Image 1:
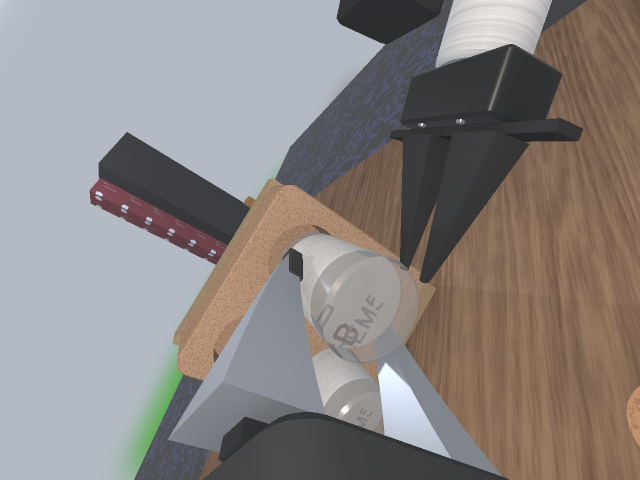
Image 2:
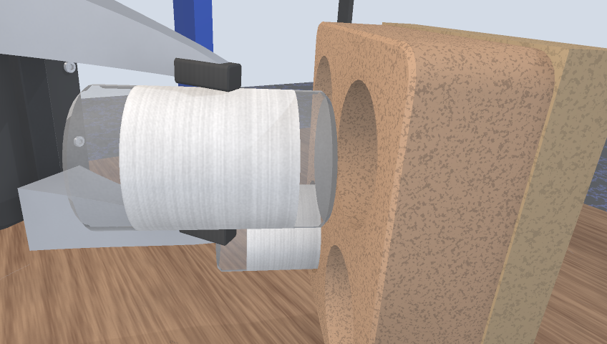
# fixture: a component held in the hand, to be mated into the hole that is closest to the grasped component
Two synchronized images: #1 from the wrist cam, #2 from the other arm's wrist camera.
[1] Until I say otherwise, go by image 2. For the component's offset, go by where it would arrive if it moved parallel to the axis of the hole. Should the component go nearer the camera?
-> Yes
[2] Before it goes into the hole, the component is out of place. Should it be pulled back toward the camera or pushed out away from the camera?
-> Pulled back
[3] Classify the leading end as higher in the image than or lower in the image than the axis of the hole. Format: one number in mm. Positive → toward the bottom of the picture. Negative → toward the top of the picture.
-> 1.6
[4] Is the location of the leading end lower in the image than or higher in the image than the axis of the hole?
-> Lower
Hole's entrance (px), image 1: [305, 262]
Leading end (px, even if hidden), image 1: [312, 267]
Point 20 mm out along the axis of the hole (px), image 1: [315, 269]
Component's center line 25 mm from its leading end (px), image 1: [327, 278]
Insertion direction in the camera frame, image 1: [-0.37, -0.15, 0.92]
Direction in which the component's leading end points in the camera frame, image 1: [-0.37, -0.16, 0.92]
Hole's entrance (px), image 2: [353, 155]
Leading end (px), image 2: [324, 159]
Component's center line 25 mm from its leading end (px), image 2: [252, 159]
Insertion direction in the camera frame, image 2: [0.99, 0.00, 0.14]
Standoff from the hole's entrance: 10.4 mm
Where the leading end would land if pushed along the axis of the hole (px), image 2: [353, 159]
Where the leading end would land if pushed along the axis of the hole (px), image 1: [307, 263]
